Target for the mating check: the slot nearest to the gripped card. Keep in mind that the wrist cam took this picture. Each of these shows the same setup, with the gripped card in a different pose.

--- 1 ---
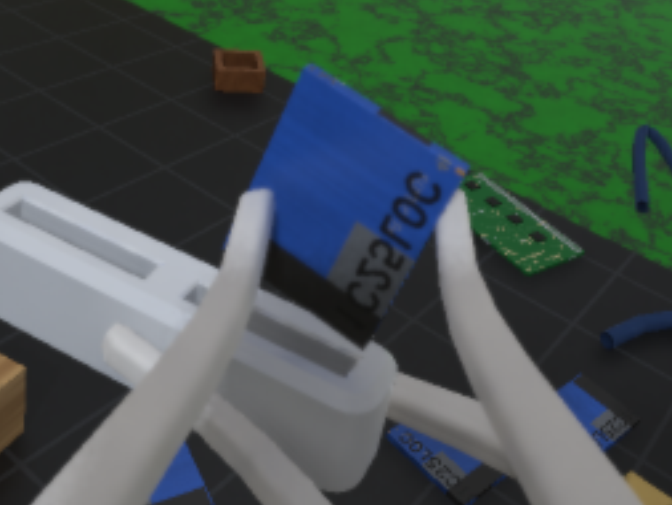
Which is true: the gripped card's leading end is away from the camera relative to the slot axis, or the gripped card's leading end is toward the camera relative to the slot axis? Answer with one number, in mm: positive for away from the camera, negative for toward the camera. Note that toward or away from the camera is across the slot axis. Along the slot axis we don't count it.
0.9

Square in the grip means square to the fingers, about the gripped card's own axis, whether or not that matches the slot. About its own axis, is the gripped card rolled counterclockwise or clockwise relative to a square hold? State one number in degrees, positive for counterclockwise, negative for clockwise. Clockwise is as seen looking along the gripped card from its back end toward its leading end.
-26
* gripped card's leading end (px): x=294, y=295
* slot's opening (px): x=269, y=326
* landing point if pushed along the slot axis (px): x=288, y=325
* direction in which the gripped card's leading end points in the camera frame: [-0.39, 0.82, 0.41]

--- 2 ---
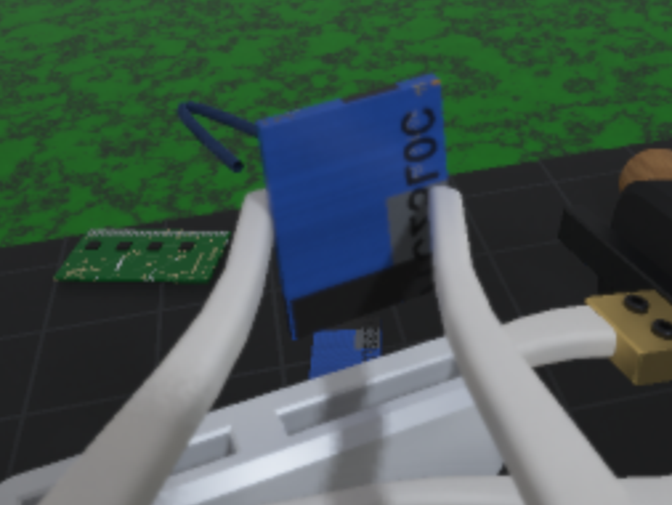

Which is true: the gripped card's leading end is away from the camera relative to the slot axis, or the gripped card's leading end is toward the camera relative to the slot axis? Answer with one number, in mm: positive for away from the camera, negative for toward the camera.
4.4

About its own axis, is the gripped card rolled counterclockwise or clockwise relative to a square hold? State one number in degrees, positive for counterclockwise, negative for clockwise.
23
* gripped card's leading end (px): x=373, y=307
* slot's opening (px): x=374, y=391
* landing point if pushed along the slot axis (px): x=377, y=368
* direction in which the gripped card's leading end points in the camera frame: [0.09, 0.93, 0.36]
